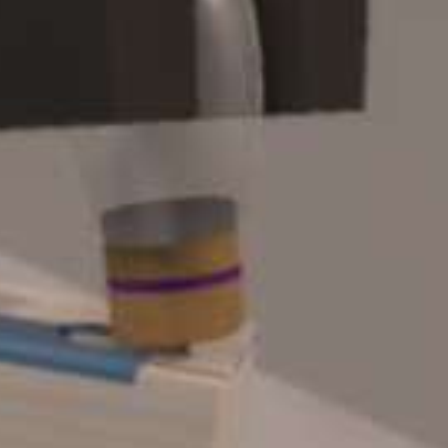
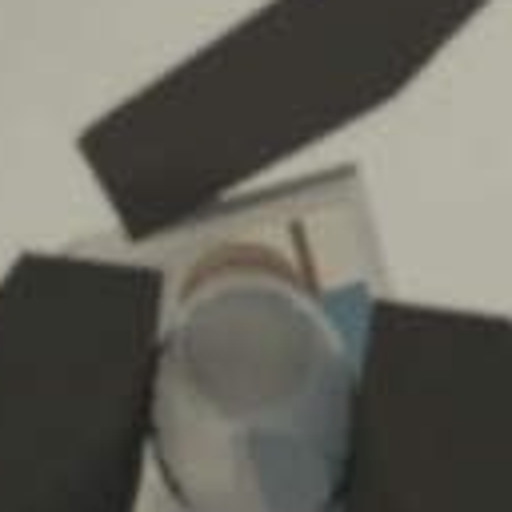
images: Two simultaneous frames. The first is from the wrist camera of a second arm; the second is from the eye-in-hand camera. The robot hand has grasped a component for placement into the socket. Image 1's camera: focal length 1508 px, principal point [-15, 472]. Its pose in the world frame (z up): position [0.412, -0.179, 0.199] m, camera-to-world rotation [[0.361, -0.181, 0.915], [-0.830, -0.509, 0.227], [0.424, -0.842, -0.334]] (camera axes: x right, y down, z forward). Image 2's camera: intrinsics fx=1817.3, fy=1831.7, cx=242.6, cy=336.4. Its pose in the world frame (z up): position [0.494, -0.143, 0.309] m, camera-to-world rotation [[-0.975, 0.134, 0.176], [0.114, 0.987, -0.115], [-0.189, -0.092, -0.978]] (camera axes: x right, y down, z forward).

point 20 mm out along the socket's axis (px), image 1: [164, 60]
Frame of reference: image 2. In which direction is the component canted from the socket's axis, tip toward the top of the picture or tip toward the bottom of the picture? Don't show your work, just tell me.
up
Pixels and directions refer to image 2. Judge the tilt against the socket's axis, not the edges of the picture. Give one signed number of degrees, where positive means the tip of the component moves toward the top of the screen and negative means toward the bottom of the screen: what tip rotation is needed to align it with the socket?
-11
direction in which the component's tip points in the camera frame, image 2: [-0.04, -0.41, 0.91]
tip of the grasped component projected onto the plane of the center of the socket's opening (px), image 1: [174, 352]
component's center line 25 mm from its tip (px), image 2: [257, 458]
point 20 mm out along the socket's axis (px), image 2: [200, 427]
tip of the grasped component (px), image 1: [178, 331]
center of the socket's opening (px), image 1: [122, 337]
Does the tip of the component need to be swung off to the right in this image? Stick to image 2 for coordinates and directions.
Yes.
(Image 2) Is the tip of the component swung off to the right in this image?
No.
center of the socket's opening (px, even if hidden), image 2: [232, 355]
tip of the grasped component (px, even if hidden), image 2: [242, 299]
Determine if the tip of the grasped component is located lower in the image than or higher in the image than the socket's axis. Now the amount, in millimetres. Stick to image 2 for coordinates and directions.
higher, 4.6 mm
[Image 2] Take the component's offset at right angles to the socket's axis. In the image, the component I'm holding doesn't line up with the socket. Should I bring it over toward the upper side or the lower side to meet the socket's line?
lower
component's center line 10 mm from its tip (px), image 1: [166, 191]
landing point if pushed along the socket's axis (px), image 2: [244, 295]
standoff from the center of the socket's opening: 1.5 mm
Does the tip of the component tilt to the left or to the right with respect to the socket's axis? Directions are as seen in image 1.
right
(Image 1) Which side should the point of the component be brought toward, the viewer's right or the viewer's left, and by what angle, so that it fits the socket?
The viewer's left, 13°
